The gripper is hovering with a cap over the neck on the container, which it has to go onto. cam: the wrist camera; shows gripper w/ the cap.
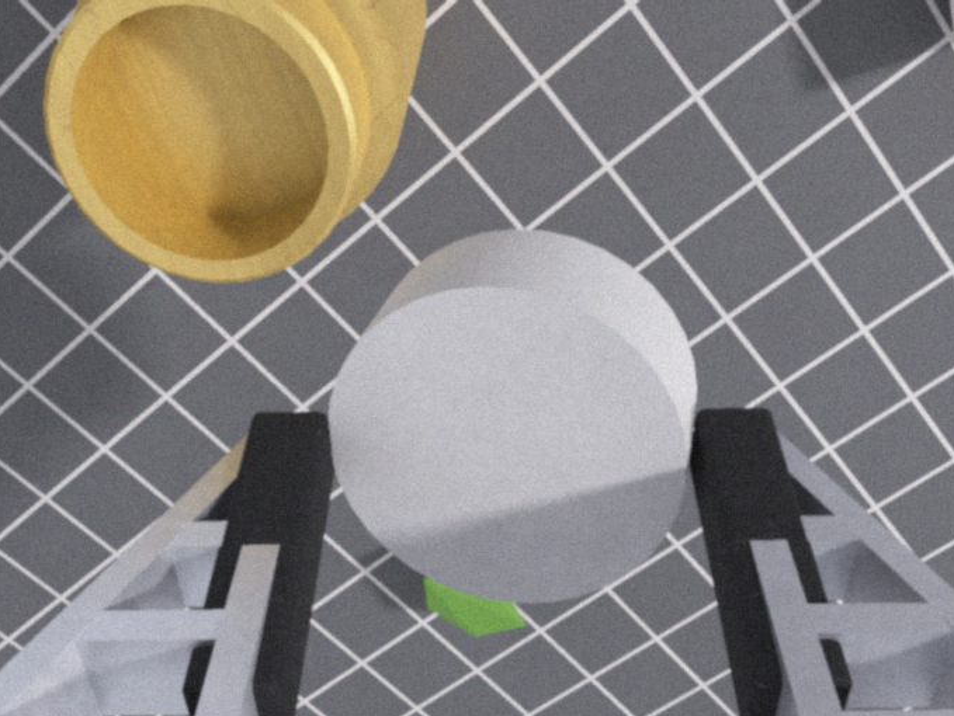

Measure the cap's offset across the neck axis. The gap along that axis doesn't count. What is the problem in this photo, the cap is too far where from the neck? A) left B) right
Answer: B
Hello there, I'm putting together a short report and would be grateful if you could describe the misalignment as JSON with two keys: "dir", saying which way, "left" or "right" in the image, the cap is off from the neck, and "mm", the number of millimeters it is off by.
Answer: {"dir": "right", "mm": 37.5}
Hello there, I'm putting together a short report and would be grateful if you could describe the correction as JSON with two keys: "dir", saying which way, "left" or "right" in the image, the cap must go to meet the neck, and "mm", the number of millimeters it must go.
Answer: {"dir": "left", "mm": 37.5}
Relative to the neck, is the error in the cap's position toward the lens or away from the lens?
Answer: Away from the lens
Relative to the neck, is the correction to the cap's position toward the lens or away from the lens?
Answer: Toward the lens
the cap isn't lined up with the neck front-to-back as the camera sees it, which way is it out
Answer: back, away from the camera
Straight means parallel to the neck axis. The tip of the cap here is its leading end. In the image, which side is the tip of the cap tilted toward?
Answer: Right
